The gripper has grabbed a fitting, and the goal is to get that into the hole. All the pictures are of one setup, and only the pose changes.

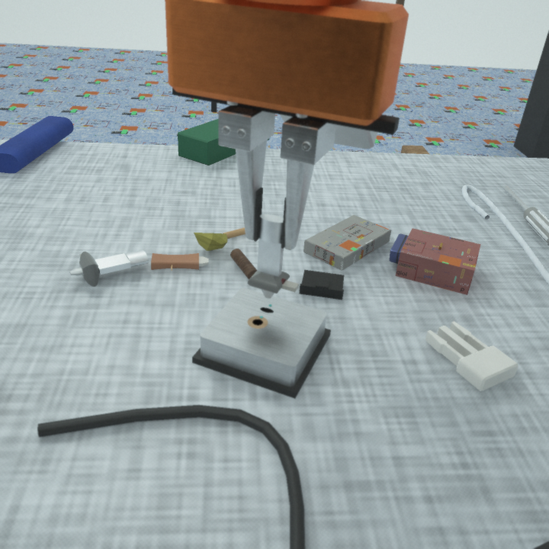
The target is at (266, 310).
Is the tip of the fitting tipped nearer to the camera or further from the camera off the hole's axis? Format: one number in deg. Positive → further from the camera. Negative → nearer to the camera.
0

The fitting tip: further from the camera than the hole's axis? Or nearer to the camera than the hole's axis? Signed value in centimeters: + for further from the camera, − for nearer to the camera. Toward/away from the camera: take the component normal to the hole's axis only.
0.00

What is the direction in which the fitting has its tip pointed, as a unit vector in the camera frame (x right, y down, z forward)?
[-0.06, 0.84, 0.53]

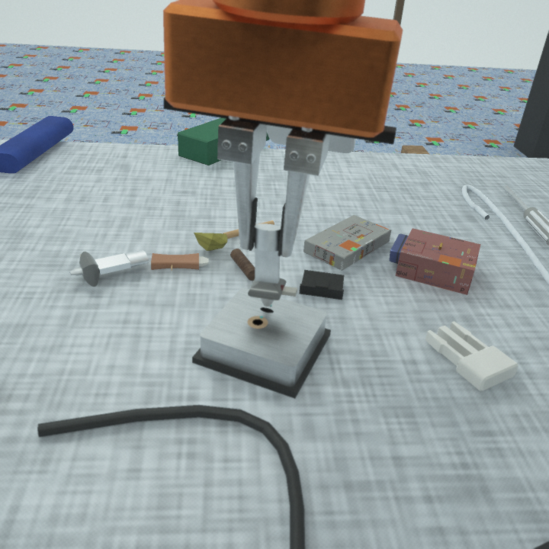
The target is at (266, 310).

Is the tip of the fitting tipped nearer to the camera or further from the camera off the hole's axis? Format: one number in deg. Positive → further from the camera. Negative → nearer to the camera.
-1

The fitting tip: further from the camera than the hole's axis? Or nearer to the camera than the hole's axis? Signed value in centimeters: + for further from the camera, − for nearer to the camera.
0.00

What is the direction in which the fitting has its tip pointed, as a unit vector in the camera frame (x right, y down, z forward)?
[-0.01, 0.86, 0.52]

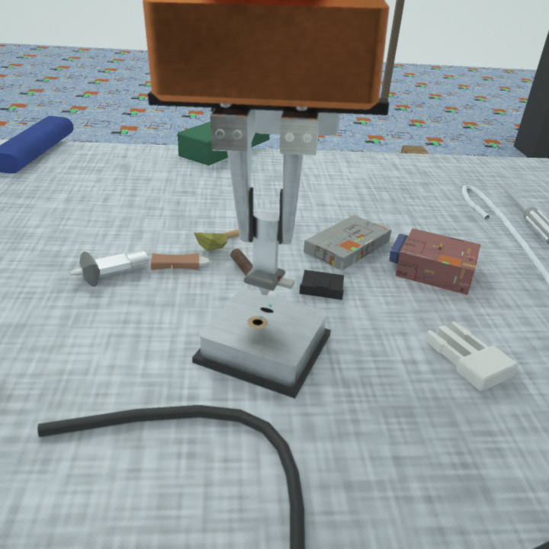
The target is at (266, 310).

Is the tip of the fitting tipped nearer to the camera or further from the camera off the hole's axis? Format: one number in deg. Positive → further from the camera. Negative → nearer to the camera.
+3

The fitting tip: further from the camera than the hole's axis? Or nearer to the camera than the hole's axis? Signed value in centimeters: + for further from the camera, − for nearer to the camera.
+0.09

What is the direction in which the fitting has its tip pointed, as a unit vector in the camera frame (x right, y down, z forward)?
[-0.04, 0.81, 0.58]

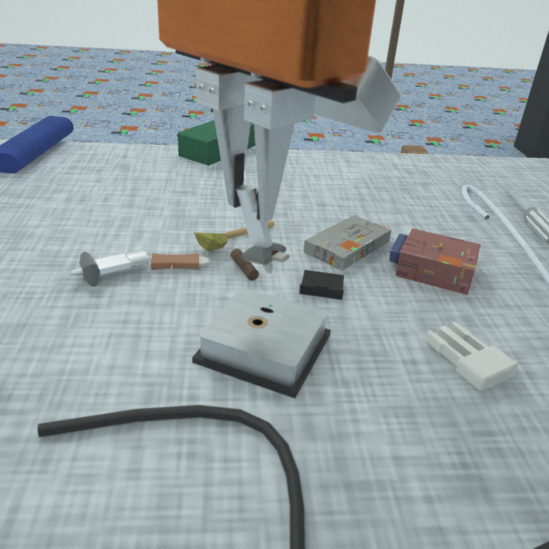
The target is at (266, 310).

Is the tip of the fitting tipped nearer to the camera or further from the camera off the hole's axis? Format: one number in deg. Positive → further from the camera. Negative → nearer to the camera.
-5

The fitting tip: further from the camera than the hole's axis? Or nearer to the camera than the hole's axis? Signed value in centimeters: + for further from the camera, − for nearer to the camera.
0.00

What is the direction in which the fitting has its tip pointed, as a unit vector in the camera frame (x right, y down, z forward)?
[0.23, 0.87, 0.44]

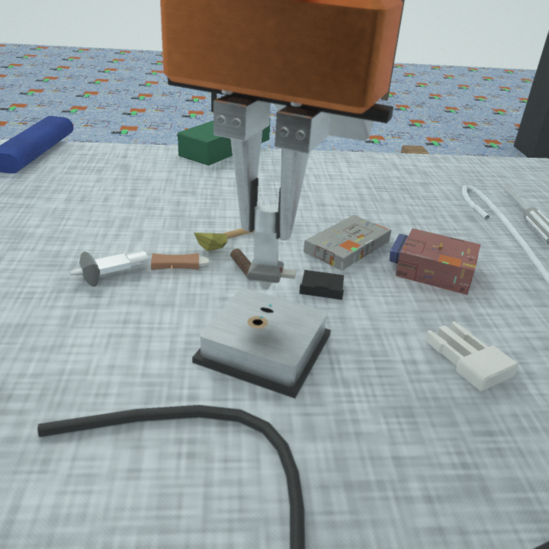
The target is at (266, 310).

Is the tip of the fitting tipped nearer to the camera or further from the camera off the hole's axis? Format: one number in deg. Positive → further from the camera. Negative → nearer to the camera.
0

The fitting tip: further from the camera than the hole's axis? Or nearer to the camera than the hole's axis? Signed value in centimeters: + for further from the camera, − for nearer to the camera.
+0.30

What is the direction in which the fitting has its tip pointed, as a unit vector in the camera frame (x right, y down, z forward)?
[-0.04, 0.84, 0.53]

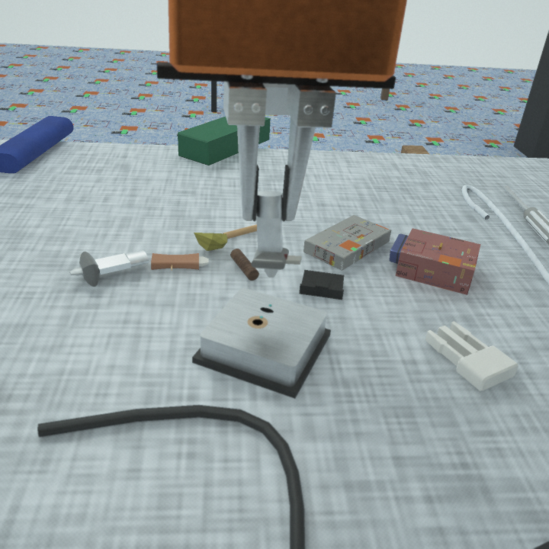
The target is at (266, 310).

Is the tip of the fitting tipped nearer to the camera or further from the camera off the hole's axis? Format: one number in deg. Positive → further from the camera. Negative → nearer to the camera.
-2

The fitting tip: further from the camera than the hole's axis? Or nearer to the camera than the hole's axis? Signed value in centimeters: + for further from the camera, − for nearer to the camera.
+0.34

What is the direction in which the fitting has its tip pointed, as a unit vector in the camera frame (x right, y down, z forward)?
[0.02, 0.86, 0.51]

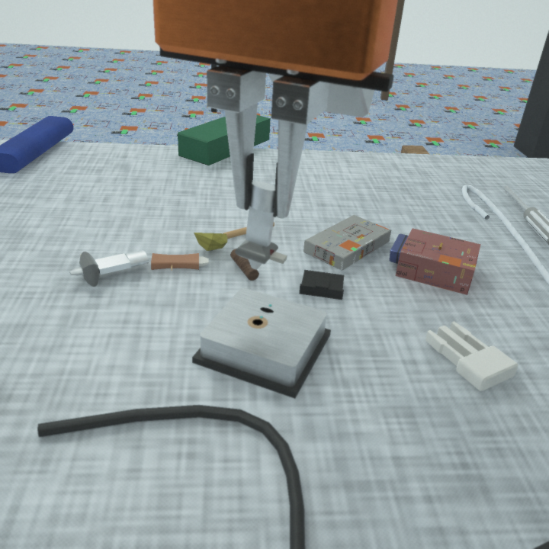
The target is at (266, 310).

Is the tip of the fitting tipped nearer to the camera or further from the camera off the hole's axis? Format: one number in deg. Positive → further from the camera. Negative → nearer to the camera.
+2

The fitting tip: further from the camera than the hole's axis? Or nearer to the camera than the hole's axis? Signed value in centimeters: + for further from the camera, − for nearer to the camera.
+0.28

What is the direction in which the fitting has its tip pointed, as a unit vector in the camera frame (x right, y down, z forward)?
[-0.13, 0.82, 0.56]

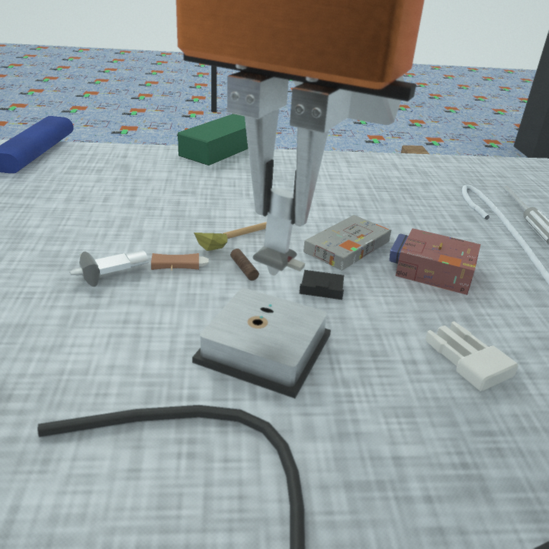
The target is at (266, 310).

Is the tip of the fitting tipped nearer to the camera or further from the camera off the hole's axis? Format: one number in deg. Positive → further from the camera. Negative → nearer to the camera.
+3

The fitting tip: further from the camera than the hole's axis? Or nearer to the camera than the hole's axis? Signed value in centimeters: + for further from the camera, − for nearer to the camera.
-0.06

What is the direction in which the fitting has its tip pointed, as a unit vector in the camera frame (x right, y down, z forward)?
[-0.12, 0.81, 0.57]
